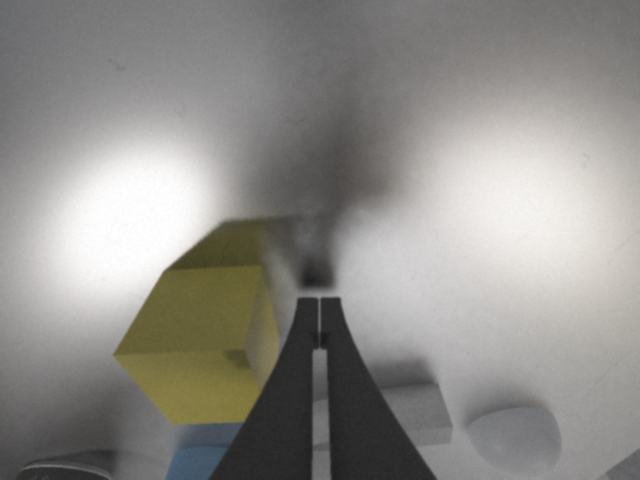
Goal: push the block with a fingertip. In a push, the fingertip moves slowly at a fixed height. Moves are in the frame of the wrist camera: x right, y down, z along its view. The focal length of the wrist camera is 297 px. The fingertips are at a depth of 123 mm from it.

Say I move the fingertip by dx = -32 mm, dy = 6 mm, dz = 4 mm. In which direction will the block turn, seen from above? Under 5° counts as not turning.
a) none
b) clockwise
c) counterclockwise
a

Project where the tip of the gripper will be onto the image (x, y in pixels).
(243, 317)

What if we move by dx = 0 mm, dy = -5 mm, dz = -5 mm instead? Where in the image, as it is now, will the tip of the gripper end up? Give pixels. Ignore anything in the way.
(319, 296)
